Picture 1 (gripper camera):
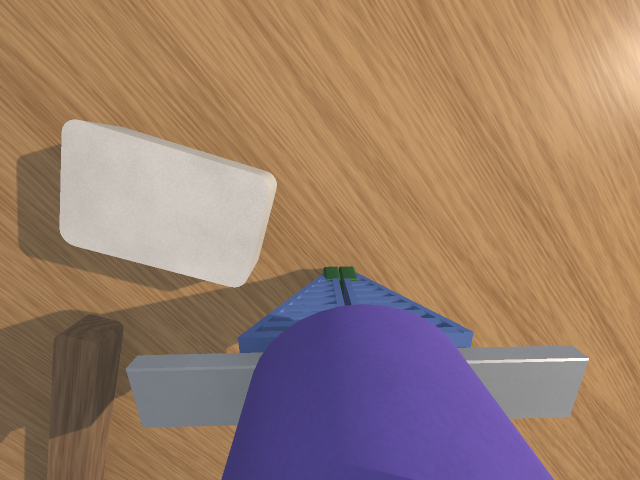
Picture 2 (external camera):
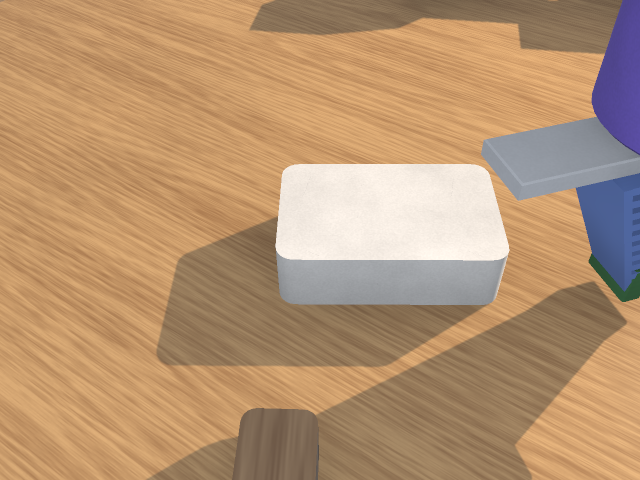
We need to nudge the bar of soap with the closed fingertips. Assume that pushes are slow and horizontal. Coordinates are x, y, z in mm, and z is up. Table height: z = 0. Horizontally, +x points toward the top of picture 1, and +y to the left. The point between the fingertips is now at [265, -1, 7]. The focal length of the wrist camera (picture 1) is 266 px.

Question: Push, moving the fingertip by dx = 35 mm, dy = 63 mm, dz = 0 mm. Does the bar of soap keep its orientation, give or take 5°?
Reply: Yes.
